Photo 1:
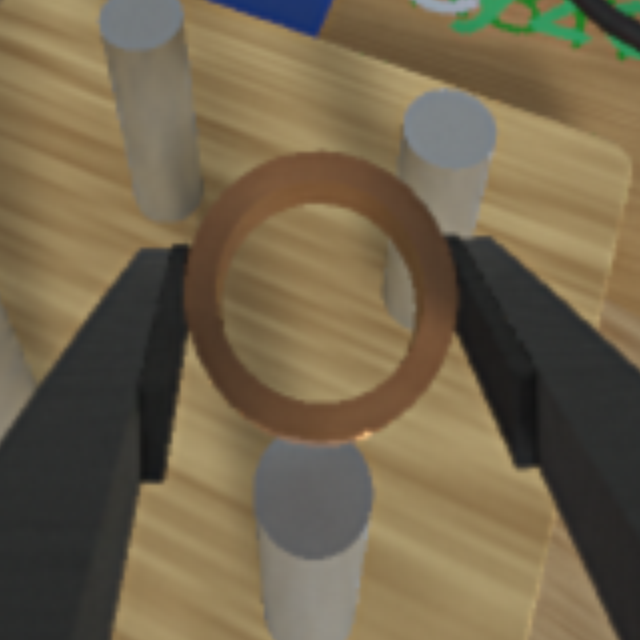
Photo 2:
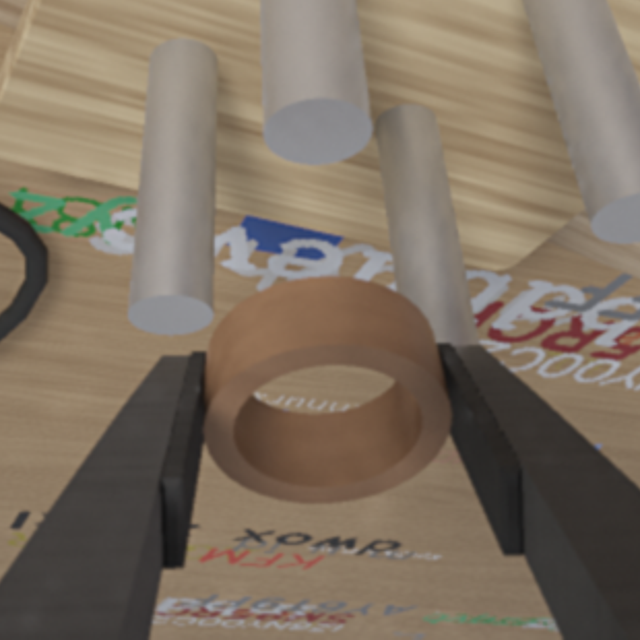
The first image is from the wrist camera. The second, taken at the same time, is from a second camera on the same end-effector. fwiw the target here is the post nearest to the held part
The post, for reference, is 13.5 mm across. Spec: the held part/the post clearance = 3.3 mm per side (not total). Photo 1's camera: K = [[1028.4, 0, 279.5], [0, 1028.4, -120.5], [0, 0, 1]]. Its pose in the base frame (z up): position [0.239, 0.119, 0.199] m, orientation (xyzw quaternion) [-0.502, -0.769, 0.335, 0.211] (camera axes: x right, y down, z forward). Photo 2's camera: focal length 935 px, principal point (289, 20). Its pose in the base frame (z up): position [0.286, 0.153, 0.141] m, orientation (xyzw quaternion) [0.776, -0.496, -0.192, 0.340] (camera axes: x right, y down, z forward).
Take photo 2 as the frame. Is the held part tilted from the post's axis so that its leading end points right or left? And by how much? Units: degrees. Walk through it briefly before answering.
Leading end at (321, 356)
10 mm back along its center line: (328, 434)
If it were straight, that would be at (327, 447)
The difference has a component of 2.3 px right
At about 9.45 px/mm, that's 2.3 / 9.45 = 0.2 mm
Its tail end leans asin(0.2 / 10) = 1° that way, so its leading end points left
=> 1° left
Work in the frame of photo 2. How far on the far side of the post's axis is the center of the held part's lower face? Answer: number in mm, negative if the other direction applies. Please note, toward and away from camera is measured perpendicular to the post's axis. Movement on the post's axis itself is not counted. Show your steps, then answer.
Photo 2: leading end at (321, 356), post at (317, 132)
Photo 1: leading end at (318, 302), post at (313, 489)
Let g be the gap along the axis, d the offset away from photo 2's camera, and s the offset to the right in photo 2
s ≈ -1.5 mm
In photo 2 it looks 25.3 mm out along the axis: 0.8 g + 0.6 d = 25.3
In photo 1 it looks 16.7 mm out along the axis: 0.27 g + 0.95 d - 0.15 s = 16.7
Solving: g = 23.7 mm, d = 10.6 mm
=> 10.6
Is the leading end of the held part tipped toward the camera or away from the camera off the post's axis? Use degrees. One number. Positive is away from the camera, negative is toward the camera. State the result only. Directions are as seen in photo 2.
15
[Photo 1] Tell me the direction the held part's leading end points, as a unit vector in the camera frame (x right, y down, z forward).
[0.01, 0.52, 0.85]
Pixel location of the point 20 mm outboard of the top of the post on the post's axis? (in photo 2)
(329, 279)
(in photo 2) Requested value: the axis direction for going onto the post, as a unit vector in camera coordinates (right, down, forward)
[-0.04, -0.72, 0.70]
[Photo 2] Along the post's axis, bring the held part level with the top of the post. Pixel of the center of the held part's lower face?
(309, 181)
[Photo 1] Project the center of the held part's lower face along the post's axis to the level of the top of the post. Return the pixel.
(315, 390)
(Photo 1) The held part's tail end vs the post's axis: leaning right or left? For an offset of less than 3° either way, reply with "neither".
neither
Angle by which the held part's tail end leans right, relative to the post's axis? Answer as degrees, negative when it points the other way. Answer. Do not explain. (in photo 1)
1
